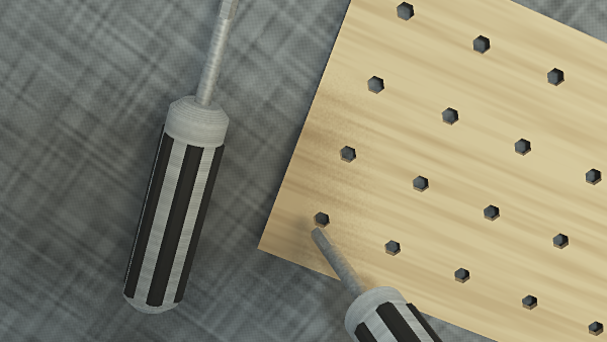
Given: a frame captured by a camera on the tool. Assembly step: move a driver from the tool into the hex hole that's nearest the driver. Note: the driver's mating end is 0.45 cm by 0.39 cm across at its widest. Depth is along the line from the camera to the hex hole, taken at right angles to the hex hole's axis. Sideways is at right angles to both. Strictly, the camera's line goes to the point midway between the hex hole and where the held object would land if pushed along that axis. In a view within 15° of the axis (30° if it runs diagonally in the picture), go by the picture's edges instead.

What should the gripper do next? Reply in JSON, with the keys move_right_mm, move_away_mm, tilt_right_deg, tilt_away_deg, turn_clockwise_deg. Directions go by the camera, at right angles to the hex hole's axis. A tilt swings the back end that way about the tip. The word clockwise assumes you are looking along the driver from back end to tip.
{"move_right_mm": -0.5, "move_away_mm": 0.1, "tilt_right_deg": -35, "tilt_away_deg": 1, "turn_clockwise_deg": -8}
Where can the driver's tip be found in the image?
(317, 232)
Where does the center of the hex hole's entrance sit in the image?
(321, 219)
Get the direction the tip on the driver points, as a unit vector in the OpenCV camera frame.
[-0.51, -0.49, 0.71]
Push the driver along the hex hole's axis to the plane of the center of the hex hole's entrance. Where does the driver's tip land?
(323, 220)
